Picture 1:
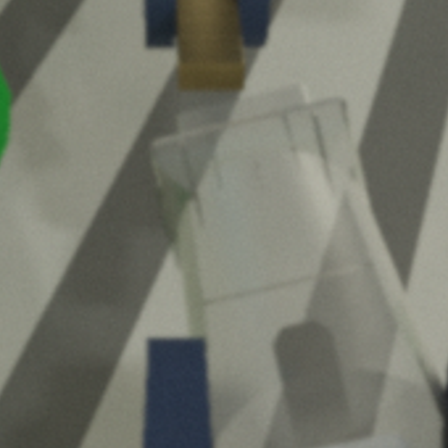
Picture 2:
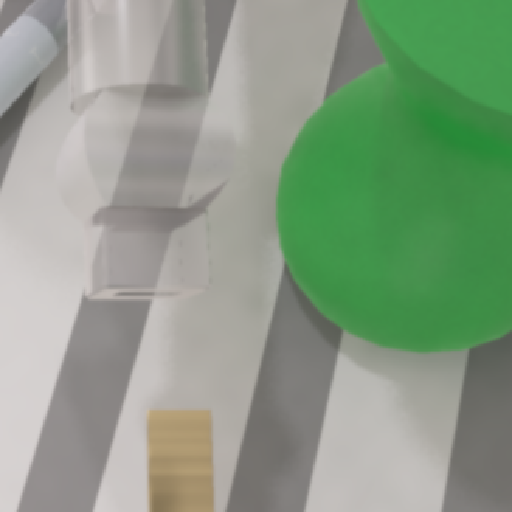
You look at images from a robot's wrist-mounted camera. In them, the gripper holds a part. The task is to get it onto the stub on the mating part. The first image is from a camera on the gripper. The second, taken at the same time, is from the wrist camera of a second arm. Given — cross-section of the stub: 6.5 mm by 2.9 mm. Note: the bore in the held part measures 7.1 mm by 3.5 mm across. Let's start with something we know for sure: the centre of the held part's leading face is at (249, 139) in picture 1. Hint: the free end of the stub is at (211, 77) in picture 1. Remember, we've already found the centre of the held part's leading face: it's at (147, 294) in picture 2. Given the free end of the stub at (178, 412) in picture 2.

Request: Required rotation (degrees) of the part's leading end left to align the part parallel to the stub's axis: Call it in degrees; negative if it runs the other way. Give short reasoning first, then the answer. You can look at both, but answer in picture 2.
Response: Leading end at (147, 294)
30 mm back along its center line: (136, 23)
If it were straight, that would be at (142, 43)
The difference has a component of 5.1 px left
At about 8.93 px/mm, that's 5.1 / 8.93 = 0.6 mm
Its tail end leans asin(0.6 / 30) = 1° that way, so its leading end points right
Answer: +1
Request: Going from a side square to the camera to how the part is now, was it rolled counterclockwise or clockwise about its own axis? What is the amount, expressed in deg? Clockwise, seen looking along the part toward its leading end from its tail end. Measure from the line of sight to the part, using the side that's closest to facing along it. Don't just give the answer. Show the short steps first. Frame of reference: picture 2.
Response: Across its leading end, its midline runs from (93, 294) to (199, 294)
Square to the camera, that would run from (92, 296) to (202, 291)
So it's rolled about 18° counterclockwise
Answer: counterclockwise, 18 deg
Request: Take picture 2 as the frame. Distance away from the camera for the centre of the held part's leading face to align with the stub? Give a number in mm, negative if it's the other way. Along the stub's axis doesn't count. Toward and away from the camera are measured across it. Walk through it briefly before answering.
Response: Picture 2: leading end at (147, 294), stub at (178, 412)
Picture 1: leading end at (249, 139), stub at (211, 77)
Let g be the gap along the axis, d the offset away from picture 2's camera, and s the offset to the right in picture 2
s ≈ -3.0 mm
In picture 2 it looks 12.7 mm out along the axis: 0.98 g - 0.17 d = 12.7
In picture 1 it looks 5.8 mm out along the axis: 0.46 g + 0.88 d - 0.15 s = 5.8
Solving: g = 12.8 mm, d = -0.6 mm
Answer: +0.6
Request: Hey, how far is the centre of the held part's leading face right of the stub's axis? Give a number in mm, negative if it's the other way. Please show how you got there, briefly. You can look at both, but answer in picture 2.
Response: Leading end at (147, 294), stub at (178, 412)
Gap along the axis ≈ 12.8 mm
Pushed straight on, it lands at (149, 411)
Its miss has a component of 29.0 px left
Scale that way ≈ 9.63 px/mm
Offset = 29.0 / 9.63 = 3.0 mm
Answer: -3.0
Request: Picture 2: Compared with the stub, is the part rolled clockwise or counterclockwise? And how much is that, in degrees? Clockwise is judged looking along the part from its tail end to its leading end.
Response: counterclockwise, 14 deg
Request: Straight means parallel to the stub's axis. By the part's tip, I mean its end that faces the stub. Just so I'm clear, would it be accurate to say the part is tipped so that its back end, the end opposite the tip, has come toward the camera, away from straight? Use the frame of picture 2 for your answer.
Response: Yes
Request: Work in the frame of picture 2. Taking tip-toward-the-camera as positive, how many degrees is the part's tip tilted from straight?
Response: -9 degrees
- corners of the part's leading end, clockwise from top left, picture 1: (175, 112), (303, 81), (323, 164), (197, 195)
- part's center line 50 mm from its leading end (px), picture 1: (324, 425)
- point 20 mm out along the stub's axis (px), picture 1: (219, 182)
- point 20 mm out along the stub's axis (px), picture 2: (173, 231)
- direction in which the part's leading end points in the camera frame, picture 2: [0.03, 1.00, -0.08]
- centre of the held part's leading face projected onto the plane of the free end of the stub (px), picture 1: (242, 75)
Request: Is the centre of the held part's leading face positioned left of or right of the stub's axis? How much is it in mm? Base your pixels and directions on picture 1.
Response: right, 3.1 mm
